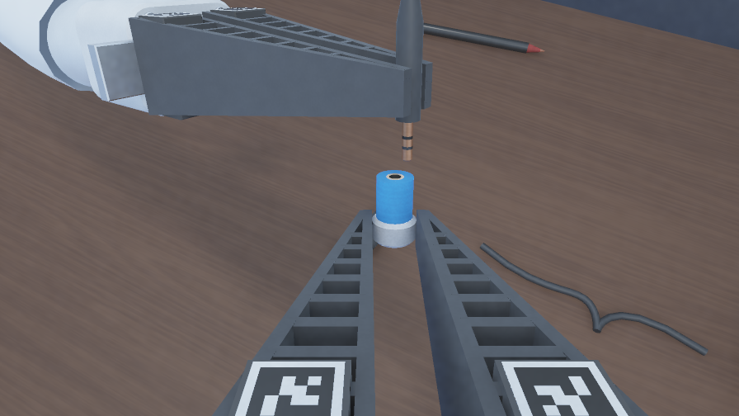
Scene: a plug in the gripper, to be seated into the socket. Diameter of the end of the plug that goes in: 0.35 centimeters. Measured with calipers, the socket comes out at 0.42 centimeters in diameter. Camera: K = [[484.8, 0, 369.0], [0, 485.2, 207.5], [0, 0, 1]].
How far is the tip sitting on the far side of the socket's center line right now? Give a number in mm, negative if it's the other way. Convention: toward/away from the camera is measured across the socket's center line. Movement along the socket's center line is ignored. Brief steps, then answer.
Tip at [407, 160], socket at [395, 176]
Gap along the axis ≈ 6.2 mm
Pushed straight in, it lands at [406, 177]
Its miss has a component of 0.6 px closer to the camera
Scale that way ≈ 1.07 px/mm
Offset = 0.6 / 1.07 = 0.6 mm
Answer: -0.6

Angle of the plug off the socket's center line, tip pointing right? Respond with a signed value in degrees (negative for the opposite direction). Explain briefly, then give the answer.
Tip at [407, 160]
30 mm back along its center line: [408, 68]
If it were straight, that would be at [410, 68]
The difference has a component of 1.2 px left
At about 3.25 px/mm, that's 1.2 / 3.25 = 0.4 mm
Its rear end leans asin(0.4 / 30) = 1° that way, so its tip points right
Answer: 1
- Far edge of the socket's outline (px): [395, 174]
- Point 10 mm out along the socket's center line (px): [395, 148]
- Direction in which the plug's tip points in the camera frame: [0.01, 0.90, 0.44]
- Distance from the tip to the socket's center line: 3.9 mm
